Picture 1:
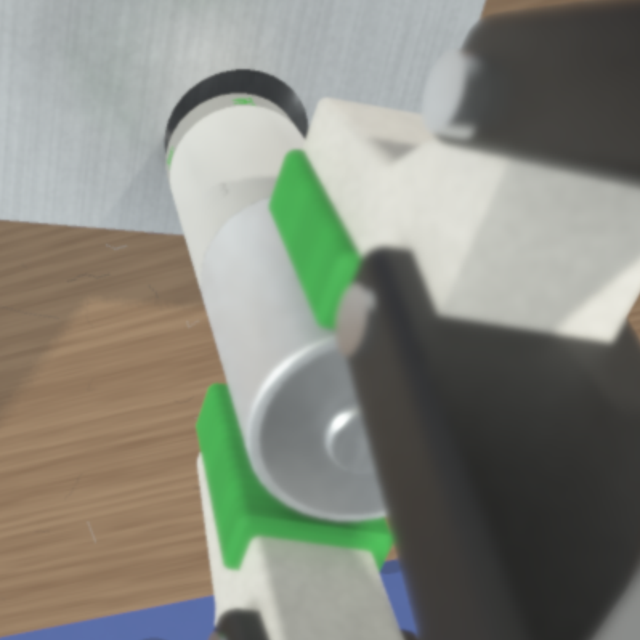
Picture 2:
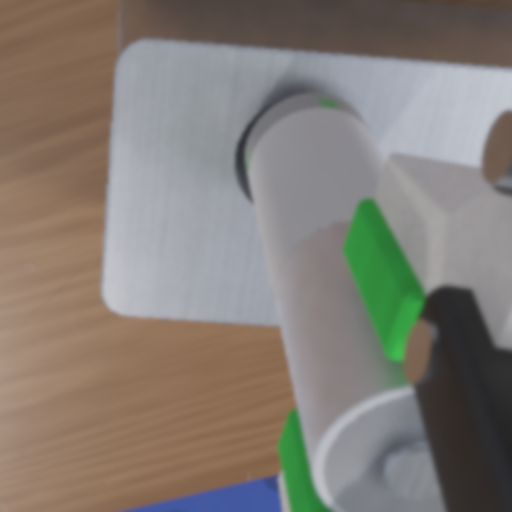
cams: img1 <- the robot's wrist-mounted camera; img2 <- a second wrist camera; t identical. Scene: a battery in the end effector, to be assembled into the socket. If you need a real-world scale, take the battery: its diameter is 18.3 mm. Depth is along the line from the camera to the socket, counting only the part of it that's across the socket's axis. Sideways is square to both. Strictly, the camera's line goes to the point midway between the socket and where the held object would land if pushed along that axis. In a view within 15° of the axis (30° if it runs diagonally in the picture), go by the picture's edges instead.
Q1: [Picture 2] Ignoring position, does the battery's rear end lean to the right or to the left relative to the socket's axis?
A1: left
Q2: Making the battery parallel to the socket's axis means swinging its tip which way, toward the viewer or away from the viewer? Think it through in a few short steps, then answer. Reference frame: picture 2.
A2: If it were straight, the battery would be seen about 23° from end-on
It's seen about 27° from end-on
Its rear end leans 27 - 23 = 4° away from the viewer, so its tip points toward the viewer
Answer: away
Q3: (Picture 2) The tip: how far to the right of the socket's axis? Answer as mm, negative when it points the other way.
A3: 1.5
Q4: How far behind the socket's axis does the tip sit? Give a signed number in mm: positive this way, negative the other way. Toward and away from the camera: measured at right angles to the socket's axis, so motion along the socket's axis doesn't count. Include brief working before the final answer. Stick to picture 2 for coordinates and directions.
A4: Picture 2: tip at x=307, y=151, socket at x=299, y=159
Picture 1: tip at x=232, y=158, socket at x=236, y=138
Let g be the gap along the axis, d the offset away from picture 2's camera, and s the offset to the right in picture 2
s ≈ 1.5 mm
In picture 2 it looks -0.6 mm out along the axis: 0.4 g + 0.92 d - 0.01 s = -0.6
In picture 1 it looks 2.3 mm out along the axis: 0.41 g - 0.91 d + 0.04 s = 2.3
Solving: g = 2.1 mm, d = -1.5 mm
Answer: -1.5
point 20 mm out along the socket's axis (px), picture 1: x=260, y=201
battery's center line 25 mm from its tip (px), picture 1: x=267, y=230
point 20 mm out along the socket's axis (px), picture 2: x=323, y=215
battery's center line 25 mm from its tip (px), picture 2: x=337, y=237
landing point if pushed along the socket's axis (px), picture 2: x=304, y=146
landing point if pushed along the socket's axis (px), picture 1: x=230, y=152
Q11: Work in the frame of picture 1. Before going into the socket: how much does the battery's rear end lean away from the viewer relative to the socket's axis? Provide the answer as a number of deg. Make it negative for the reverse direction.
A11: -3
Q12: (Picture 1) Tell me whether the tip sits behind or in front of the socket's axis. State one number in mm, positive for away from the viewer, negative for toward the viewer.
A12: 1.6
